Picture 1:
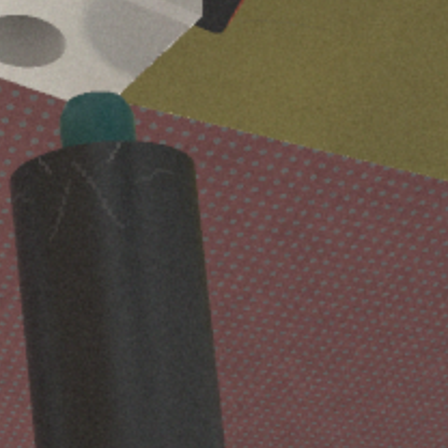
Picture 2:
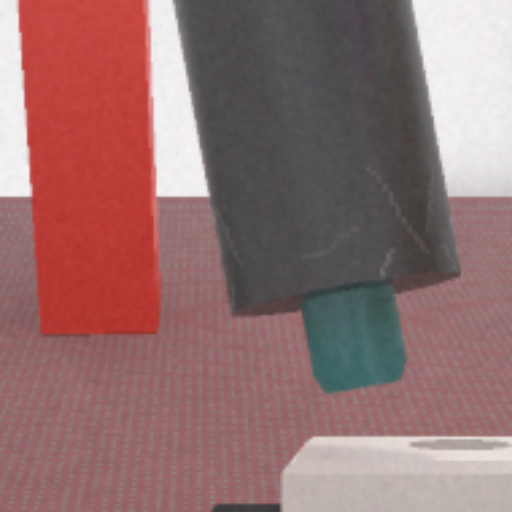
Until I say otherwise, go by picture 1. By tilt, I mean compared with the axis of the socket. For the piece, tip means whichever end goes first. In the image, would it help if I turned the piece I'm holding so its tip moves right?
Yes
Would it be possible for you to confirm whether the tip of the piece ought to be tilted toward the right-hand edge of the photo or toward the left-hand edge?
It ought to be tilted toward the right-hand edge.
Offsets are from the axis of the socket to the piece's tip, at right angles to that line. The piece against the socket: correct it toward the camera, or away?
toward the camera
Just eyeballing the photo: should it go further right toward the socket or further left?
It should go further left.
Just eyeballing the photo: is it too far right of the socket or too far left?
It's too far right.
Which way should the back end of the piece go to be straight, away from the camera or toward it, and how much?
Toward the camera, 8 degrees.
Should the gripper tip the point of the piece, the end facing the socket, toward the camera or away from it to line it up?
Away from it
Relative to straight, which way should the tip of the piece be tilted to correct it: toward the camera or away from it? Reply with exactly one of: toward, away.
away
